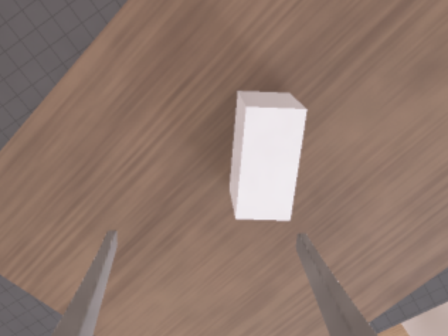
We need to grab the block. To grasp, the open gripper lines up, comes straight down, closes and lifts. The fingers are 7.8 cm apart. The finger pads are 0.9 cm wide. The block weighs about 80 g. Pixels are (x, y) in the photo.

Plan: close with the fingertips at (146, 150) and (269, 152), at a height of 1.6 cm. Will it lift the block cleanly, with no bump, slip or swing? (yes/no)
no
